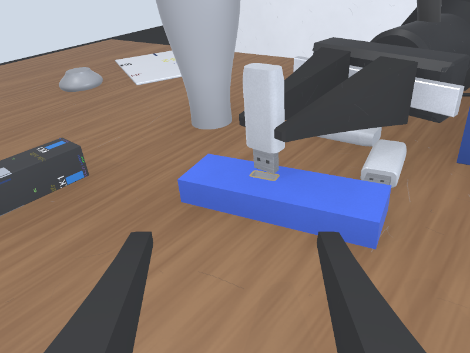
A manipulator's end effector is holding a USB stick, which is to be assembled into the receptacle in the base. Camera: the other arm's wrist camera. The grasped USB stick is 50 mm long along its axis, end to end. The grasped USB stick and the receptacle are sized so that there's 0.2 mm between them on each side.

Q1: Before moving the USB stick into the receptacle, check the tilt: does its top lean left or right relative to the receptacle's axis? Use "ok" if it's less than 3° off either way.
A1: ok

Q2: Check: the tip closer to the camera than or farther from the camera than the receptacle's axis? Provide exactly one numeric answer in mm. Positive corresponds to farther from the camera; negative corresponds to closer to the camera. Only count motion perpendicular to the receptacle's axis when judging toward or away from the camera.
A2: -0.5

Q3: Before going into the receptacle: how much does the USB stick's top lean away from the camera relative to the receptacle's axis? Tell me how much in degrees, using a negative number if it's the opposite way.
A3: 0

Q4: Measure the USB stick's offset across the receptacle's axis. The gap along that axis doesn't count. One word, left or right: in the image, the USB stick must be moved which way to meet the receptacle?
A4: left

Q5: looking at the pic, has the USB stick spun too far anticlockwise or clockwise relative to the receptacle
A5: clockwise

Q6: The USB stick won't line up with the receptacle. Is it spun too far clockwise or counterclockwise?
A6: It's spun 12° too far clockwise.

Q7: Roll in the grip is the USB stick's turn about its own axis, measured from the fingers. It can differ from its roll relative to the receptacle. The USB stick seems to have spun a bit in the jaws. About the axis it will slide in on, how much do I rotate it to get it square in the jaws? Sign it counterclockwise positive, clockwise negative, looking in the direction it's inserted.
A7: -9°

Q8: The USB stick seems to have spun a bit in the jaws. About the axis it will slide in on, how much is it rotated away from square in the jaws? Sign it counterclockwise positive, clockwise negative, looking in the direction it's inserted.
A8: 9°
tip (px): (266, 169)
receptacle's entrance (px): (264, 175)
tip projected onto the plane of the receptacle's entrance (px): (266, 175)
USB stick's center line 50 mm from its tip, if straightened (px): (262, 66)
